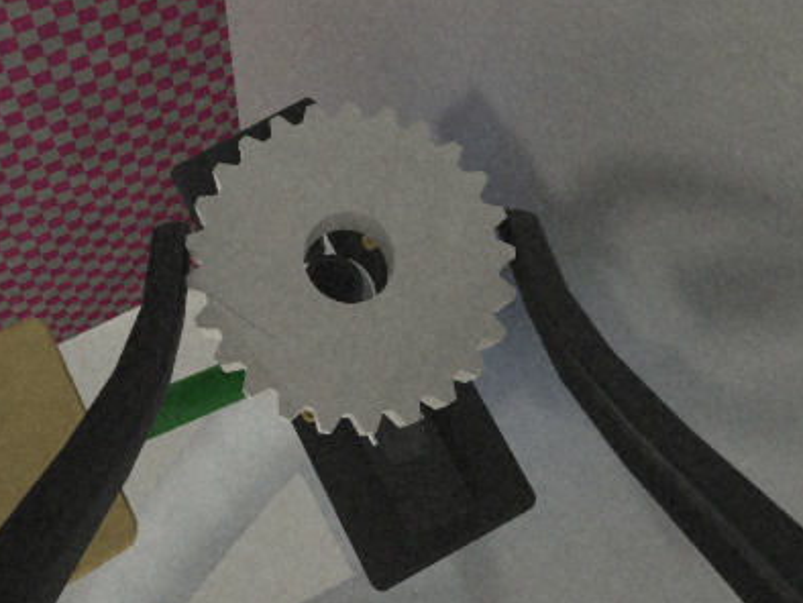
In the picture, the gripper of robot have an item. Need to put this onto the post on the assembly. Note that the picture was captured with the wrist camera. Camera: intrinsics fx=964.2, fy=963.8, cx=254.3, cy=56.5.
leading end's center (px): x=345, y=271
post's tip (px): x=332, y=285
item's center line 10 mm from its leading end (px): x=348, y=258
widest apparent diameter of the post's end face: 48 px
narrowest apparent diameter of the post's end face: 47 px
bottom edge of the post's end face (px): x=332, y=309
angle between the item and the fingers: 50°
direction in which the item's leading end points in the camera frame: [0.03, 0.38, 0.92]
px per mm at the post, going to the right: 6.6
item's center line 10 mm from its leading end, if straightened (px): x=344, y=264
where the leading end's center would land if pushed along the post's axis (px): x=345, y=273

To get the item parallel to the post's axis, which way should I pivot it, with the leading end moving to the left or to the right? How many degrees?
right, 3°

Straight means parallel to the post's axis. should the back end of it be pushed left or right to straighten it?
left

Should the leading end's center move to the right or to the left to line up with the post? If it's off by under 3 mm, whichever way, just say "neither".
neither

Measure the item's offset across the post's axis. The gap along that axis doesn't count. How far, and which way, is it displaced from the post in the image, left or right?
2.0 mm right

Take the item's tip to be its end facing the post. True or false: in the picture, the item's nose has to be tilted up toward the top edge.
True

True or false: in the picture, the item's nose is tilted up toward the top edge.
False

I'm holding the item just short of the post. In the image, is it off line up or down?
up
